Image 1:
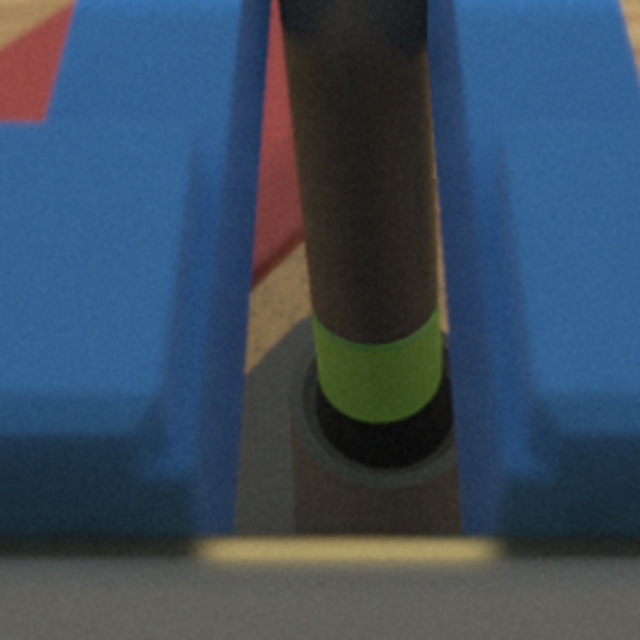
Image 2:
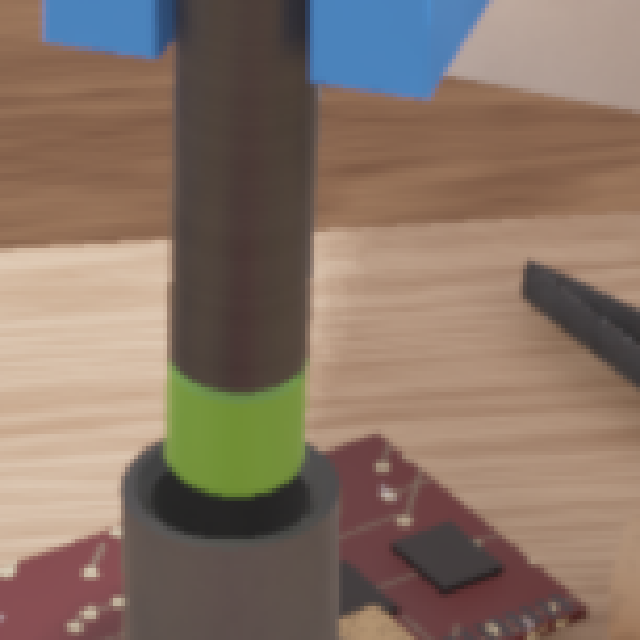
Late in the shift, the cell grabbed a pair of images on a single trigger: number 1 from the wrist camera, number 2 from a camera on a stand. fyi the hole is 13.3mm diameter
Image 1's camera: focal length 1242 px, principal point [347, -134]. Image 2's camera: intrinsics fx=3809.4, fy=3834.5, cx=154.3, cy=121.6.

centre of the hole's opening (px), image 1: [385, 394]
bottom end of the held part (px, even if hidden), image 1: [380, 374]
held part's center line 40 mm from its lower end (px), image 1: [355, 32]
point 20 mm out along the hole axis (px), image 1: [389, 257]
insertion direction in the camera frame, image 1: [0.00, 0.82, 0.57]
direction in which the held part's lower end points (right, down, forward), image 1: [0.06, 0.86, 0.50]
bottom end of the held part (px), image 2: [234, 460]
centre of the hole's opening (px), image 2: [230, 485]
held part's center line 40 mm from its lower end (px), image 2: [248, 45]
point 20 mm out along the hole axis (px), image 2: [228, 275]
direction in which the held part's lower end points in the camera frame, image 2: [-0.02, 0.83, 0.55]
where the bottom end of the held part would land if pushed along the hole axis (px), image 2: [234, 488]
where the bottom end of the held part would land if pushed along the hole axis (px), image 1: [380, 391]

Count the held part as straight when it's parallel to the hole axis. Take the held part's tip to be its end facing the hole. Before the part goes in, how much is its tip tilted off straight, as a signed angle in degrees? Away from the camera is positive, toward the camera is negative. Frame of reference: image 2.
+5°

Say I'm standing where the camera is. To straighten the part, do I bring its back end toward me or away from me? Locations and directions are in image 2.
Away

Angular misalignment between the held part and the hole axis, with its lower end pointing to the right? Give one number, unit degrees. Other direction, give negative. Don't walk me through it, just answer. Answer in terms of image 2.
-2

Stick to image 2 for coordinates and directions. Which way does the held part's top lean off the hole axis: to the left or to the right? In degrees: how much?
right, 2 degrees

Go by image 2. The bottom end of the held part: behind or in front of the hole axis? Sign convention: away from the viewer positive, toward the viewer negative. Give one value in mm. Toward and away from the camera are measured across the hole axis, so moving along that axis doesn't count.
-0.5
